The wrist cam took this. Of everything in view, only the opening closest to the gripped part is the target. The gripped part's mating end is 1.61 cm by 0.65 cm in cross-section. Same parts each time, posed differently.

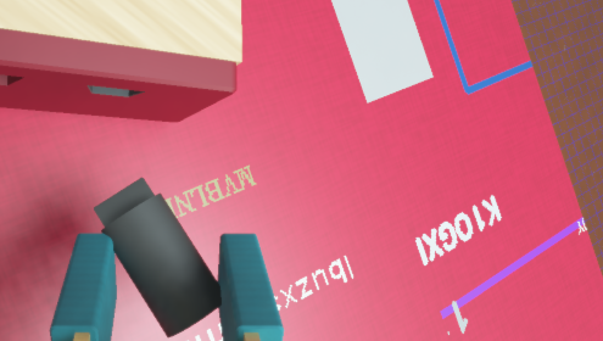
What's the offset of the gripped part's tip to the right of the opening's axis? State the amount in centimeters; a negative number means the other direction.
0.17
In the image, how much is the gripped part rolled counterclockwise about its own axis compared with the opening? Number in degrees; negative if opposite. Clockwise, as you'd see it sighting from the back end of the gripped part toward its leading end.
21.5

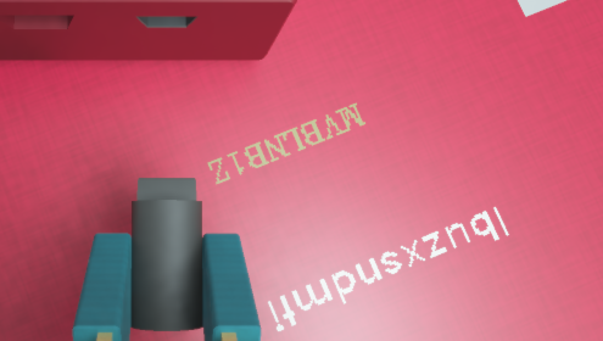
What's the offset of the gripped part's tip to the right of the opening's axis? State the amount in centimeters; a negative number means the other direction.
0.00
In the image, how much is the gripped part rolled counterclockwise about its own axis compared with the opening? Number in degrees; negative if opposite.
0.0
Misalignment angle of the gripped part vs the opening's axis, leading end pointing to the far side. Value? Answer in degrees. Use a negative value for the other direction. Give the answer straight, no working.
0.0

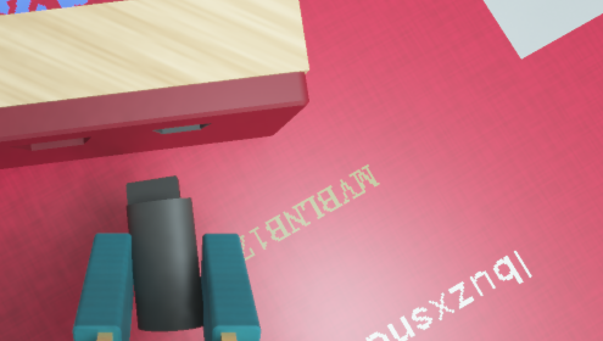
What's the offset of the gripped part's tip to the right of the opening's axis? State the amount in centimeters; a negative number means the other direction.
-0.92
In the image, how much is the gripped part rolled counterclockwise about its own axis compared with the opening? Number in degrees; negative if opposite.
26.6
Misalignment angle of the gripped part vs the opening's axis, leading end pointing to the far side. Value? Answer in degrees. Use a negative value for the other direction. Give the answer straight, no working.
-0.2

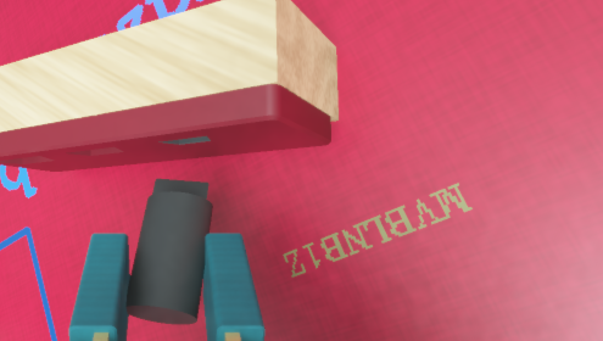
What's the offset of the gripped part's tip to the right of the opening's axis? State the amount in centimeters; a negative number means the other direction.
-0.16
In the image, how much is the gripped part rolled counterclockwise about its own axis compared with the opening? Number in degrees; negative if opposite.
-26.0
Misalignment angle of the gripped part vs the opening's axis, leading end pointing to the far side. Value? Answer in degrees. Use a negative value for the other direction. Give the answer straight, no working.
27.3
